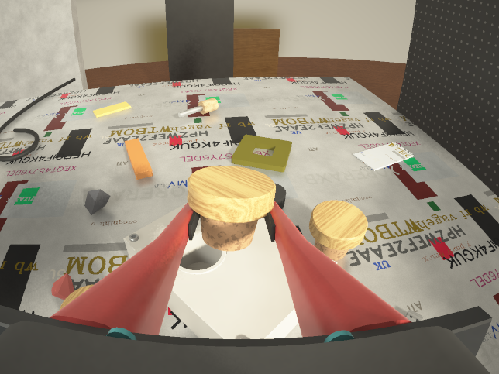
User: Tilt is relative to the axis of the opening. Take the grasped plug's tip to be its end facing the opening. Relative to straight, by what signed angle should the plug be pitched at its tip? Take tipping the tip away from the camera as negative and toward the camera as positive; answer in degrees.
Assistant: -13°
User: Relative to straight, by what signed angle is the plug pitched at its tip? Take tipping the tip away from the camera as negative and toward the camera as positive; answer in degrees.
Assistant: +13°
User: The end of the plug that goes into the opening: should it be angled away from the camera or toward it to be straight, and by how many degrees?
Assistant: Away from the camera, 13°
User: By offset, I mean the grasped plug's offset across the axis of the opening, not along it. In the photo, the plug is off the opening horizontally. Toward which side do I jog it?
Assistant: The left side
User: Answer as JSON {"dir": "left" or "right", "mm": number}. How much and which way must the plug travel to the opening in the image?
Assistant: {"dir": "left", "mm": 17.5}
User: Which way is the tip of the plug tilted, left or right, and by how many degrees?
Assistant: Left, 5 degrees
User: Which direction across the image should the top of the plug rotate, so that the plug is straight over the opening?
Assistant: Left
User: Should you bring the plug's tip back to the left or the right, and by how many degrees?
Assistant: The right, 5°
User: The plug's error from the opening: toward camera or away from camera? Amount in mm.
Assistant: Toward camera, 14.4 mm.
